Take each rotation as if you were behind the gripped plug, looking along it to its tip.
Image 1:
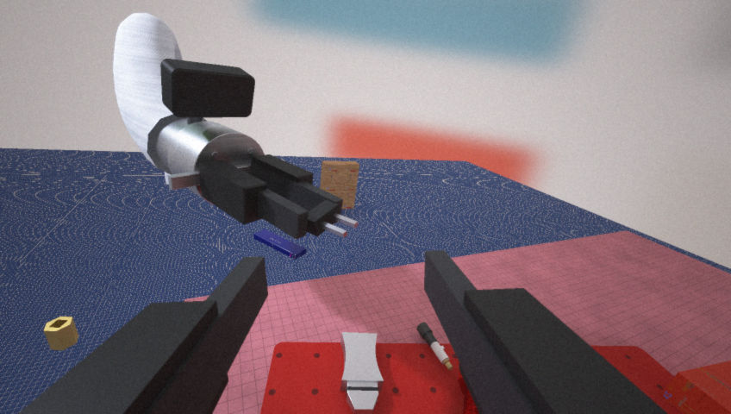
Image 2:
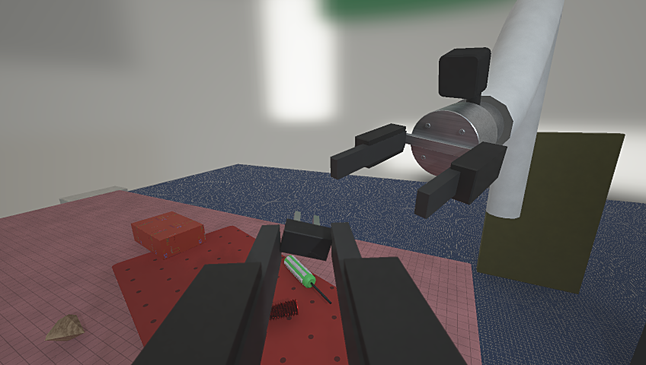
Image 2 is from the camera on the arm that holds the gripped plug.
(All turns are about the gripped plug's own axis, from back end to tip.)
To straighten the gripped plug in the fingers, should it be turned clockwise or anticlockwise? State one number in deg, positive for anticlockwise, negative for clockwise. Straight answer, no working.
16
